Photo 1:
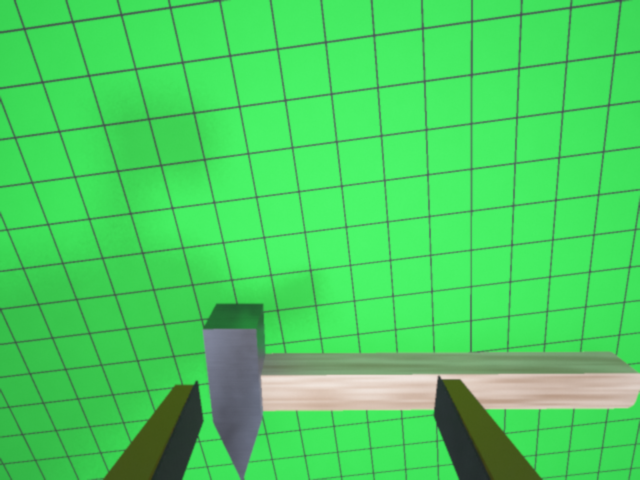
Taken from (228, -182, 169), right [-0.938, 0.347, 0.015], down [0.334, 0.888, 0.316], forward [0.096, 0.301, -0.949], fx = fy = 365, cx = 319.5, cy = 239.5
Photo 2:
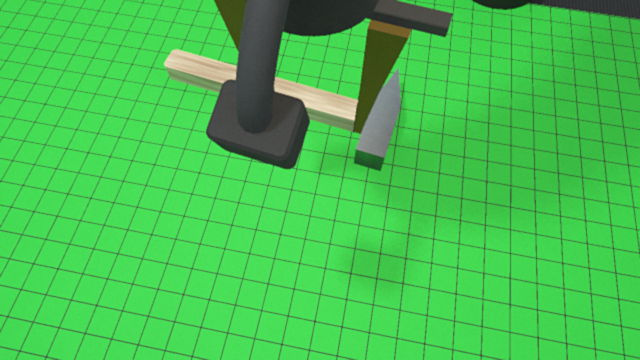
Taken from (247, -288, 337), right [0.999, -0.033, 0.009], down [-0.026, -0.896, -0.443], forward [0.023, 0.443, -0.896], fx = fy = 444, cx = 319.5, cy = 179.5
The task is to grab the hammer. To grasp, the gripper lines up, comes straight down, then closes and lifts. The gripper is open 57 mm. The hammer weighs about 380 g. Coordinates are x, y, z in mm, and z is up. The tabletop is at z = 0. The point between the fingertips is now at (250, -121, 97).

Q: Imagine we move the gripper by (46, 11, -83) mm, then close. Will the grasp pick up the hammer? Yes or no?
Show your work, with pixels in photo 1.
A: Open fingertips: (174, 318) and (294, 316)
Their height above the table: 14 mm
Way in: clear.
The fingers overlap it by 10 mm from their tips.
Width at the pads: 23 mm
Once gripped, the pads press on it head-on.
Weight: about 380 g
Center of mass: (265, 380), 39 mm horizontally from the middle of where it's gripped
The pads can hold that.
Answer: Yes
